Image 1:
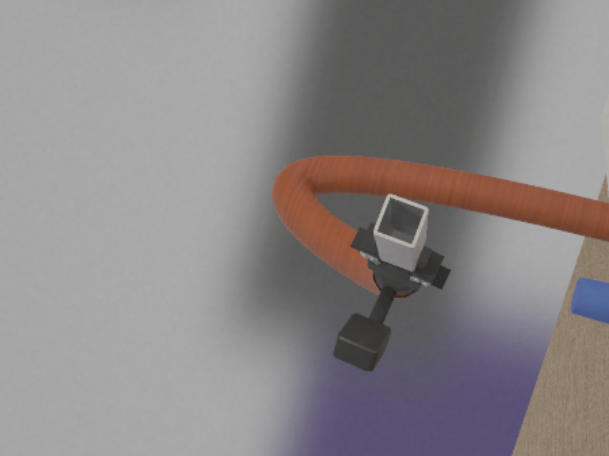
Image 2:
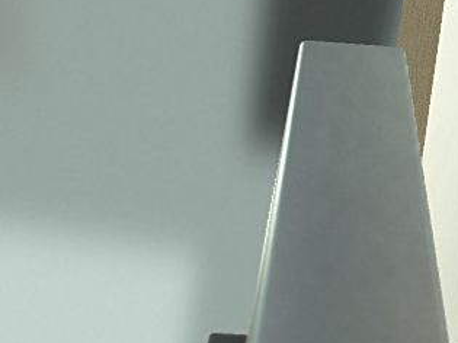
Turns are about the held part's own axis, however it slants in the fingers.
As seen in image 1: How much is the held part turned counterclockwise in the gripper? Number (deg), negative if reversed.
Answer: +5
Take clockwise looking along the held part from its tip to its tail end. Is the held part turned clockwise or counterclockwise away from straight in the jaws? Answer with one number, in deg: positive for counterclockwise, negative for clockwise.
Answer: +5
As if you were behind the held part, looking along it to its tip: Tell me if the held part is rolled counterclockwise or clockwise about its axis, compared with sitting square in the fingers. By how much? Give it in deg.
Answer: clockwise, 5°
